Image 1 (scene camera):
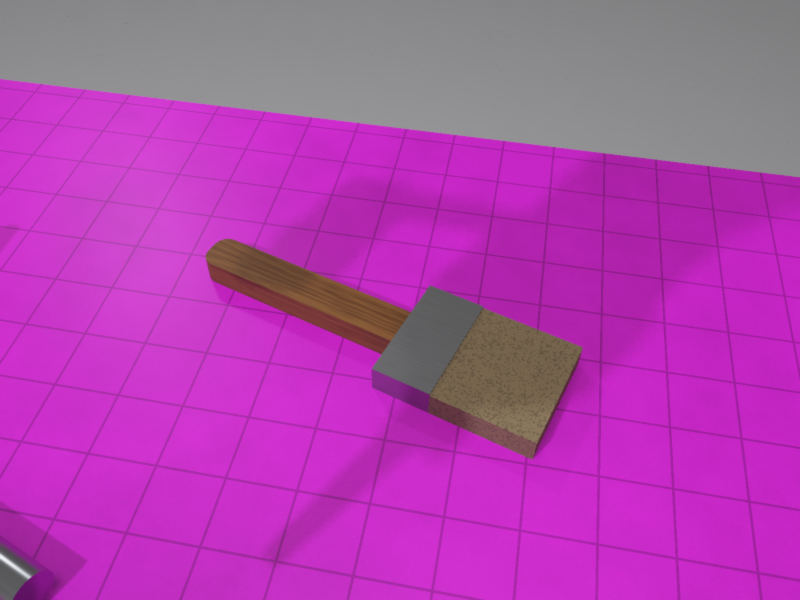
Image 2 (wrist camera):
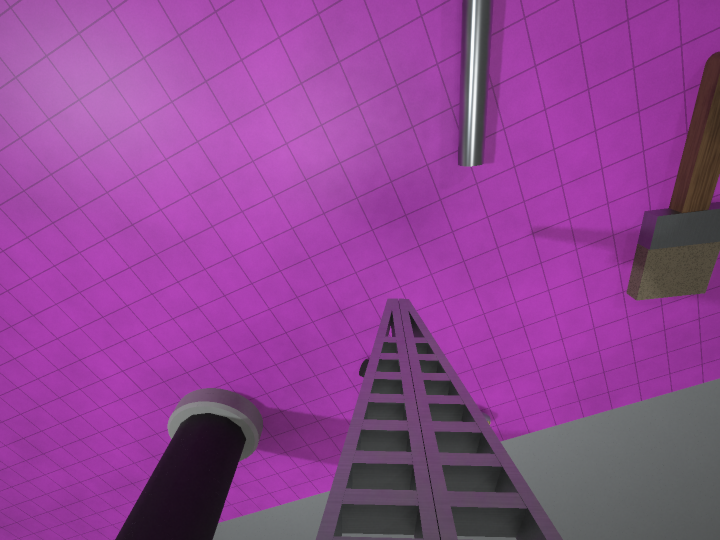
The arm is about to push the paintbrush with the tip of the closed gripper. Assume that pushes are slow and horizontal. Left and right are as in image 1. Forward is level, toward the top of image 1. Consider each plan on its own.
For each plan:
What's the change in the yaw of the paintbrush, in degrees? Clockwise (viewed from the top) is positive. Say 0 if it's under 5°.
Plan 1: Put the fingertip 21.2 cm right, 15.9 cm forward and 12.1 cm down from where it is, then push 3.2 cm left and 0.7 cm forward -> 0
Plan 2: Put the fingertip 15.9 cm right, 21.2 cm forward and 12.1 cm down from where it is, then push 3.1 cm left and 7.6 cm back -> 38
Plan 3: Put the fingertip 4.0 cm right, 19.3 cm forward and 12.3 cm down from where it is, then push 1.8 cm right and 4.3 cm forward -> 15
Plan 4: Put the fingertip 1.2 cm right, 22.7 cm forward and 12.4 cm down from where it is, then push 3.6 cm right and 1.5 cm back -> 0
